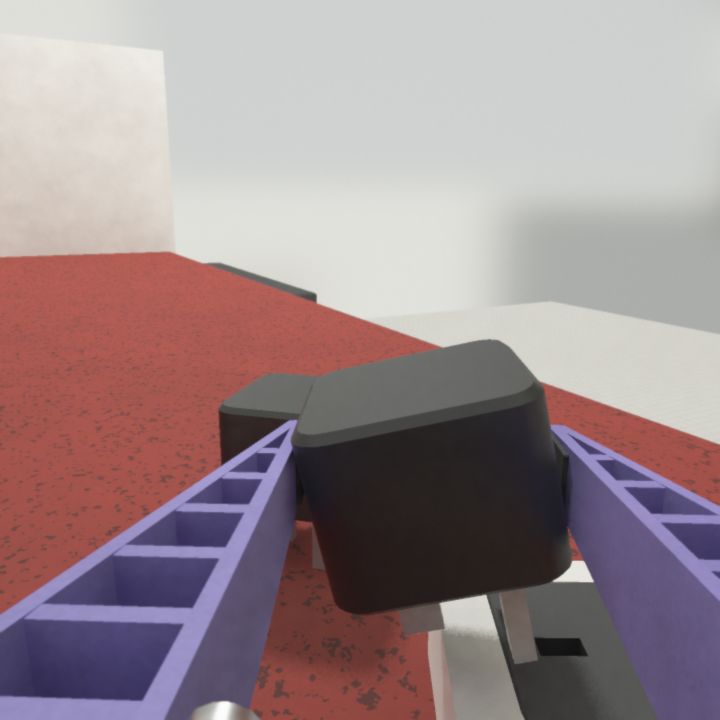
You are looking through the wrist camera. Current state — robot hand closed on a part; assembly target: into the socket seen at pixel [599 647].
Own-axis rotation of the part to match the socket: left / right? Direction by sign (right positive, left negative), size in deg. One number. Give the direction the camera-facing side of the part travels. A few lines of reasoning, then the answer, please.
Across its tip, its midline runs from (404, 630) to (521, 610)
Matched to the socket, that would run from (404, 631) to (520, 609)
So it's rolled about 1° left
Answer: 1
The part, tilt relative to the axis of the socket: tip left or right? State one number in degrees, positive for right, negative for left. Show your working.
Tip at (462, 620)
30 mm back along its center line: (431, 481)
If it were straight, that would be at (469, 478)
The difference has a component of 36.5 px left
At about 5.47 px/mm, that's 36.5 / 5.47 = 6.7 mm
Its upper end leans asin(6.7 / 30) = 13° that way, so its tip points right
Answer: 13
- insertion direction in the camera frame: [-0.01, 0.97, 0.25]
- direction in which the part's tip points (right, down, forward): [0.22, 0.95, 0.23]
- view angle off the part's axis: 53°
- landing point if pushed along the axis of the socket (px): (461, 638)
